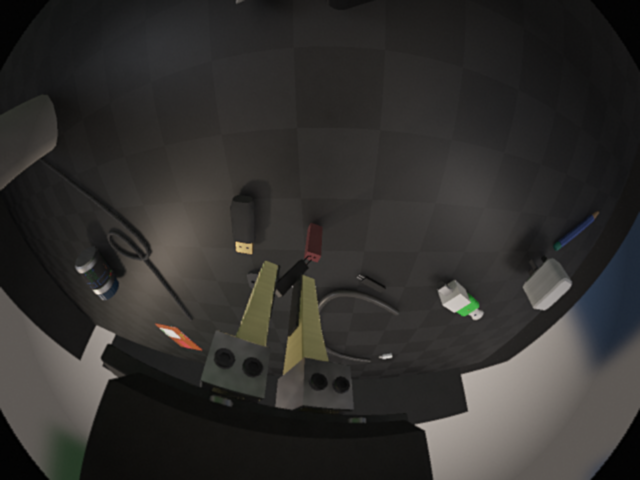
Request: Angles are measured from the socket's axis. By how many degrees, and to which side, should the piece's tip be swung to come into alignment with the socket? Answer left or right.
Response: 26 degrees, left
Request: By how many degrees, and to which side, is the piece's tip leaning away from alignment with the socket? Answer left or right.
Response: 26 degrees, right
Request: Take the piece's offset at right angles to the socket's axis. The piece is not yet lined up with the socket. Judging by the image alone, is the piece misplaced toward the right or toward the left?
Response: Toward the left
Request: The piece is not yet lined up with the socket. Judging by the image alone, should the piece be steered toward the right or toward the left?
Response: Toward the right
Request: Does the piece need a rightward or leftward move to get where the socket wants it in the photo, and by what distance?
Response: Rightward, 1.4 mm
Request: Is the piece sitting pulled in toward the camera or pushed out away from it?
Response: Pulled in toward the camera, 2.9 mm.
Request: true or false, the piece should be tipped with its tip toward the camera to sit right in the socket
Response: true
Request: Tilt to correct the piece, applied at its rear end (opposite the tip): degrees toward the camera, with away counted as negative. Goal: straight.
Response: -8°
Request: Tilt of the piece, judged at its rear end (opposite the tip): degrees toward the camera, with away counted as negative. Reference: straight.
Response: 8°
